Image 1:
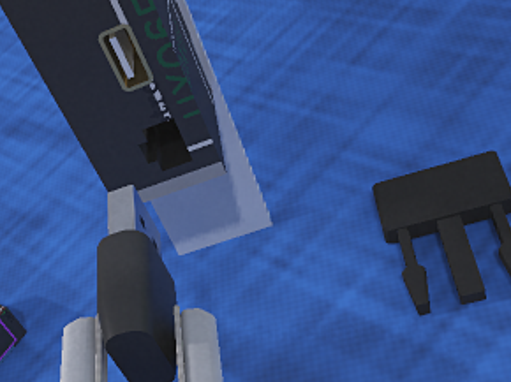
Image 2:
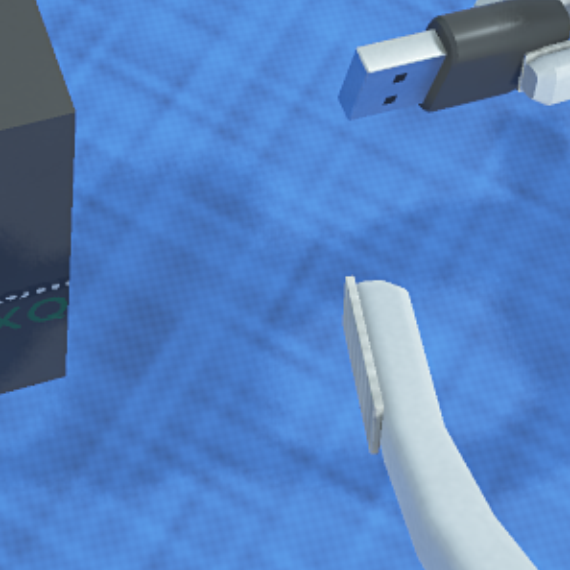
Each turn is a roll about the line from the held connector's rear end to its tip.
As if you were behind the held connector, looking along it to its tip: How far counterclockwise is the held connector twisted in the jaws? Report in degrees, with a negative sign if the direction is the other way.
17
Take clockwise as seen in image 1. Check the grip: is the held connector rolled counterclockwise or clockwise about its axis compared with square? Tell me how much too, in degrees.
counterclockwise, 17°
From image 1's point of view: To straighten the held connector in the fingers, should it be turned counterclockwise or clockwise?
clockwise
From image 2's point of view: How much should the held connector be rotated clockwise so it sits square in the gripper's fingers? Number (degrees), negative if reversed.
-17
